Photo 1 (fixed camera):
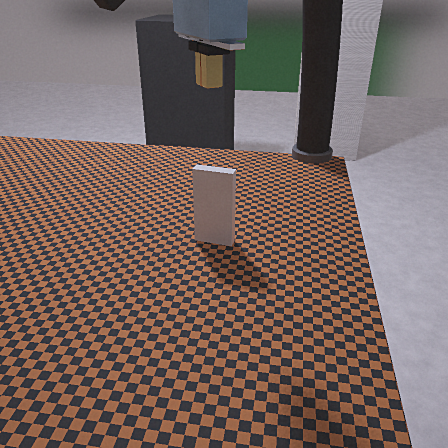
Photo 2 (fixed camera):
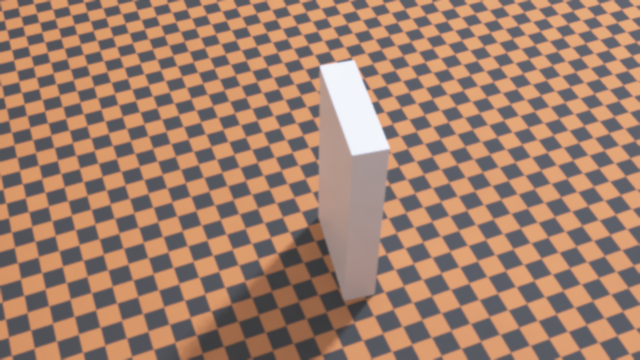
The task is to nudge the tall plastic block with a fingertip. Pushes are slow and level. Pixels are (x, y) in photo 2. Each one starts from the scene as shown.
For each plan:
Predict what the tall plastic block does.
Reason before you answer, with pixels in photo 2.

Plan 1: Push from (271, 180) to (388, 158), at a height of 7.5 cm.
Center of mass: (348, 187)
The push is 7.5 cm up, and the edge of the base is 0.8 cm past the center of mass.
Tipping takes table friction over about 0.1, and most tables have more.
Answer: It starts to tip over.

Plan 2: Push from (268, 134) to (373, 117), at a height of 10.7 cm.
Center of mass: (348, 187)
The push is 10.7 cm up, and the edge of the base is 0.8 cm past the center of mass.
Tipping takes table friction over about 0.1, and most tables have more.
Answer: It starts to tip over.
